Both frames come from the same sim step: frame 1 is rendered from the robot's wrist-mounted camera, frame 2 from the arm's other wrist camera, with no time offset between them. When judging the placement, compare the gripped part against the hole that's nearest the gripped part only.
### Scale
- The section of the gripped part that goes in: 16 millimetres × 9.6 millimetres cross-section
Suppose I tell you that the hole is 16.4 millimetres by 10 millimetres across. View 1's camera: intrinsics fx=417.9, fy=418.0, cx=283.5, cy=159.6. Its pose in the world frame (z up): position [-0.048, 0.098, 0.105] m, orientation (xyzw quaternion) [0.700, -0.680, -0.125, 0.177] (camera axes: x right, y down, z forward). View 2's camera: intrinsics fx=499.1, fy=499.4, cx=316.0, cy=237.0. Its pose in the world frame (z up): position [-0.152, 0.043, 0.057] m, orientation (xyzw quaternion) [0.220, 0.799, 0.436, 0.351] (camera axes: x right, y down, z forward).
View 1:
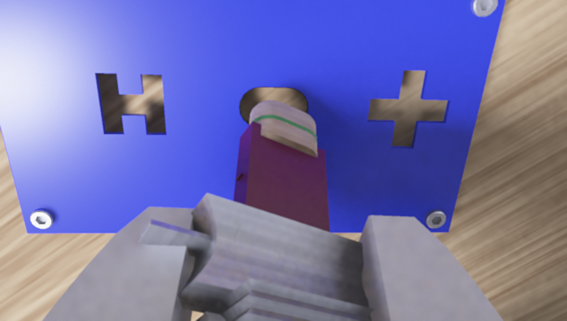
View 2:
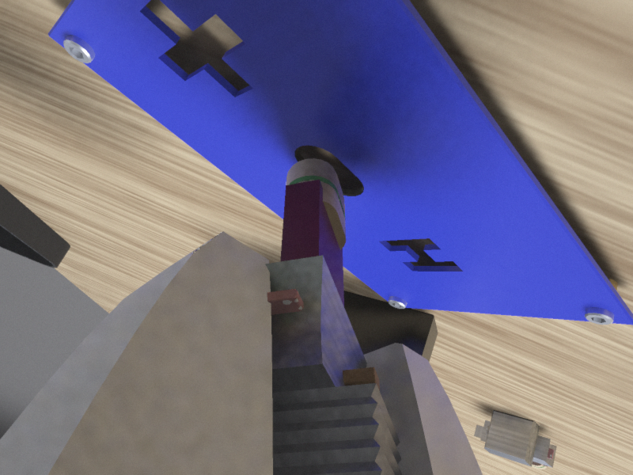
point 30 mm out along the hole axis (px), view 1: x=281, y=159
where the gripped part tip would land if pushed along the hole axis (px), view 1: x=281, y=112
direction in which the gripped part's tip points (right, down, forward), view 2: [0.01, -0.77, 0.64]
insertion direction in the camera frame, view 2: [0.37, -0.85, 0.37]
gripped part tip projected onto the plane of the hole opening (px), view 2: x=326, y=165
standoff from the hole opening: 5.5 mm

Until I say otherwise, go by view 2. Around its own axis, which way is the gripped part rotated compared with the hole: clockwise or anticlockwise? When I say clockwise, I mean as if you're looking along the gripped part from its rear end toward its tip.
clockwise

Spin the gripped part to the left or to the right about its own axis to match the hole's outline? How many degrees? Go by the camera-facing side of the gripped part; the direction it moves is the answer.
27° left
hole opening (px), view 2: x=329, y=172

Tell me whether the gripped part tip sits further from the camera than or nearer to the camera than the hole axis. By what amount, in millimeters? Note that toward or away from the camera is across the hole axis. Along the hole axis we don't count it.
2.0 mm nearer

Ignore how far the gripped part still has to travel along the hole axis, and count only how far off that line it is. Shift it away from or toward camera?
Away
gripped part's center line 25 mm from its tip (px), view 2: x=314, y=297

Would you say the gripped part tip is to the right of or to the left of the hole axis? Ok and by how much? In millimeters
1.1 mm left
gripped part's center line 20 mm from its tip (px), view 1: x=282, y=190
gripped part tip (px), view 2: x=316, y=187

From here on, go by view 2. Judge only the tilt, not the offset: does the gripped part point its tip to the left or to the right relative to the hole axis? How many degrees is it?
17° left

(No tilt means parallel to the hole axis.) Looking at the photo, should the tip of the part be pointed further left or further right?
It should be pointed further right.
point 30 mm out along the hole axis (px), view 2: x=269, y=306
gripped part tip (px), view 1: x=283, y=119

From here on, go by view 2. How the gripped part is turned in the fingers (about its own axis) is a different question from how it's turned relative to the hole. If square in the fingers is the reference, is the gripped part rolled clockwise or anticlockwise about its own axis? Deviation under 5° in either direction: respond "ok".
clockwise
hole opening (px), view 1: x=273, y=108

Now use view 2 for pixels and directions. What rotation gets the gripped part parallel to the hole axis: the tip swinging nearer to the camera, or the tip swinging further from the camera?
nearer

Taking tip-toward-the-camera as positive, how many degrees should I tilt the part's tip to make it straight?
20 degrees
